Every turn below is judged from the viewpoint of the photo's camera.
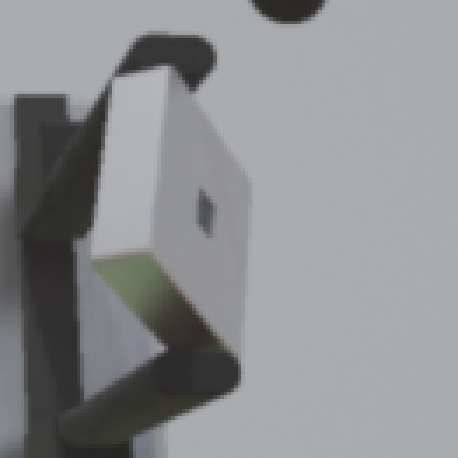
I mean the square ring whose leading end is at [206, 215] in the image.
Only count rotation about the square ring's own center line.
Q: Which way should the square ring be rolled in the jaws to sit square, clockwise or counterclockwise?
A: Counterclockwise
